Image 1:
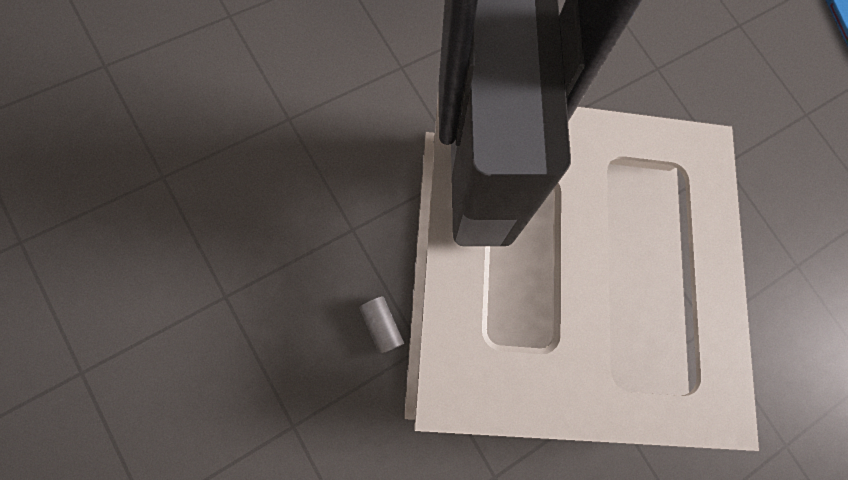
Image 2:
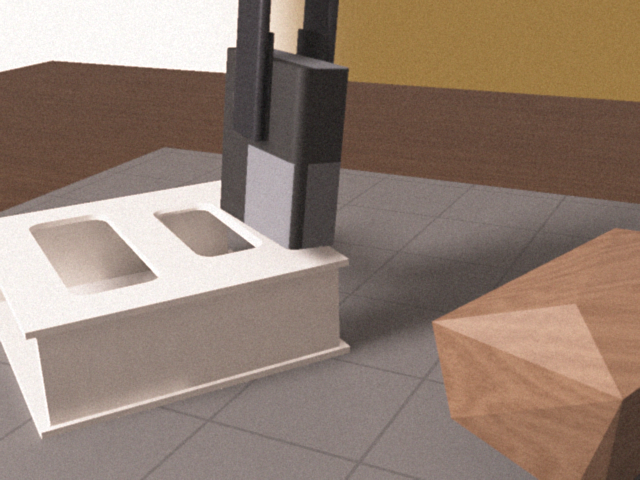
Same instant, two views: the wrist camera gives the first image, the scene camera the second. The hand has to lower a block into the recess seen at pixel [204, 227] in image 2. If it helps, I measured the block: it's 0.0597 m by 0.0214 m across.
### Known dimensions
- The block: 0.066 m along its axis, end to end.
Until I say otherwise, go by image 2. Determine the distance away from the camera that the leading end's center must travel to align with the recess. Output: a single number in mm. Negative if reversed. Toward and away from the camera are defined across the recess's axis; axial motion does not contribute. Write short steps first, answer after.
Image 2: leading end at [274, 225], recess at [204, 227]
Image 1: leading end at [481, 164], recess at [523, 257]
Let g be the gap along the axis, d the offset away from image 2's camera, and s the offset to the right in image 2
s ≈ 28.2 mm
In image 2 it looks -1.1 mm out along the axis: 0.94 g + 0.34 d - 0.01 s = -1.1
In image 1 it looks 6.1 mm out along the axis: 0.37 g - 0.79 d - 0.49 s = 6.1
Solving: g = 7.1 mm, d = -21.9 mm
Answer: 21.9
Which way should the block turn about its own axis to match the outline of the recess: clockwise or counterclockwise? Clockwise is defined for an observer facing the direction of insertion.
Clockwise
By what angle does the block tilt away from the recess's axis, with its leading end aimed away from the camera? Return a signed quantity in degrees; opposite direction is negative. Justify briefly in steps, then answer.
If it were straight, the block would be seen about 70° from end-on
It's seen about 73° from end-on
Its rear end leans 73 - 70 = 3° farther from the camera, so its leading end points closer to the camera
Answer: -3
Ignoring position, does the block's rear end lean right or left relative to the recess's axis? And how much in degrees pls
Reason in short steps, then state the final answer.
Leading end at [274, 225]
50 mm back along its center line: [282, 99]
If it were straight, that would be at [268, 100]
The difference has a component of 14.1 px right
At about 2.64 px/mm, that's 14.1 / 2.64 = 5.3 mm
Its rear end leans asin(5.3 / 50) = 6° that way, so its leading end points left
Answer: Right, 6 degrees
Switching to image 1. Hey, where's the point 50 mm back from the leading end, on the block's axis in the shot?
[504, 89]
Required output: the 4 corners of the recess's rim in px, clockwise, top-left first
[493, 172], [556, 179], [555, 349], [487, 344]
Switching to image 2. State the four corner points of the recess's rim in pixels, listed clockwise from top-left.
[154, 212], [204, 202], [261, 244], [204, 256]
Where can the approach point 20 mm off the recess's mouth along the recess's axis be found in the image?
[201, 182]
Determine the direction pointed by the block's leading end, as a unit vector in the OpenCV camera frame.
[-0.08, 0.95, 0.31]
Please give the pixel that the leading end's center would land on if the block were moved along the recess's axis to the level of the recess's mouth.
[274, 241]
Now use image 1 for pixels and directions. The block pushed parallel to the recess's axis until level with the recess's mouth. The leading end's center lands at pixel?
[477, 171]
